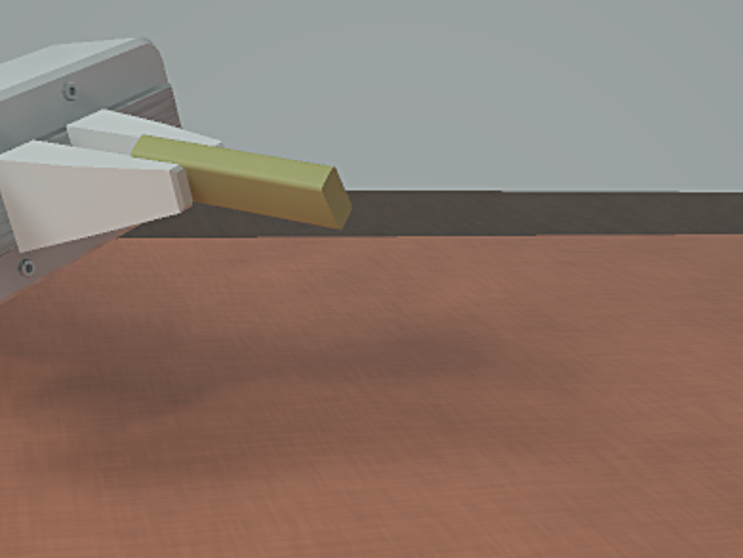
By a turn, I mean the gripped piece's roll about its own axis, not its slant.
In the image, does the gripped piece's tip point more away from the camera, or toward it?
toward
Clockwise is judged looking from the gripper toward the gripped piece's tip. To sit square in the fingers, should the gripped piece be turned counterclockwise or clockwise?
counterclockwise
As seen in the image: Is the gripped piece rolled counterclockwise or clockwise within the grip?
counterclockwise
